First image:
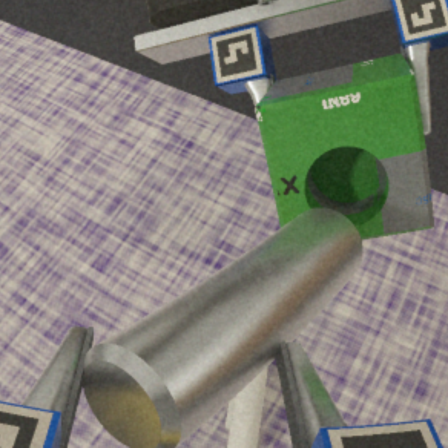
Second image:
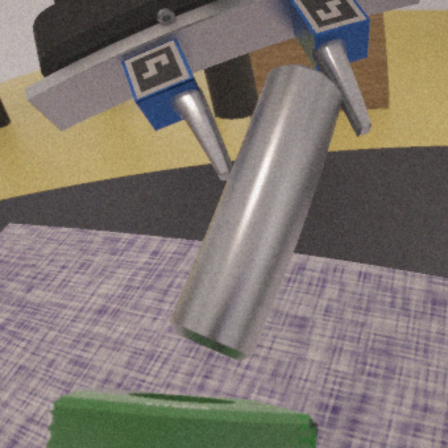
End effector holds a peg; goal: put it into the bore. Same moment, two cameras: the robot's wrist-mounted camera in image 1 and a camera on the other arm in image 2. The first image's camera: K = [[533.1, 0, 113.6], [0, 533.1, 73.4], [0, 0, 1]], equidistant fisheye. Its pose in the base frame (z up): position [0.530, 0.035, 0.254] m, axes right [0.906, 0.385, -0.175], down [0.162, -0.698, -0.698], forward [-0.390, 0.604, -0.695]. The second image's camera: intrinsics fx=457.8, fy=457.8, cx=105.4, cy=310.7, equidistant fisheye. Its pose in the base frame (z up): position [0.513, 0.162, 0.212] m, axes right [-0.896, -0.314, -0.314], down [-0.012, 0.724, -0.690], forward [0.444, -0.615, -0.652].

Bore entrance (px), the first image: (346, 187)
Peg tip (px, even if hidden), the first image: (327, 244)
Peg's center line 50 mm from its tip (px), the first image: (208, 343)
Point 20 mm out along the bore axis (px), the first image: (343, 220)
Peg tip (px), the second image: (207, 346)
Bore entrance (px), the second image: (181, 398)
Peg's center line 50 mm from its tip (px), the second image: (282, 154)
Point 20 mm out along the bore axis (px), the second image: (189, 301)
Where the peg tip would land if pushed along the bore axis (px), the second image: (202, 397)
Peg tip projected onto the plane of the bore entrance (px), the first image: (330, 224)
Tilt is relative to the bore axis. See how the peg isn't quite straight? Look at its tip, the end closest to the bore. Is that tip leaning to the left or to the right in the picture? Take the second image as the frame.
Left
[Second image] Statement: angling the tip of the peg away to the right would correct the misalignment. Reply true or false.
true
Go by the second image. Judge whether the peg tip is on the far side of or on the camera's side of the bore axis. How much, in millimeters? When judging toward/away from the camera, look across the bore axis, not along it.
Far side, 10 mm
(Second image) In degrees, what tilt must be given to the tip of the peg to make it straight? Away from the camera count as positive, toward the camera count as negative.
-5°
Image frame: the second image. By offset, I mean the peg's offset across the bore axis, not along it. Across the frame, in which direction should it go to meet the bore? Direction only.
left
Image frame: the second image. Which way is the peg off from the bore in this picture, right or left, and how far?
Right, 5 mm
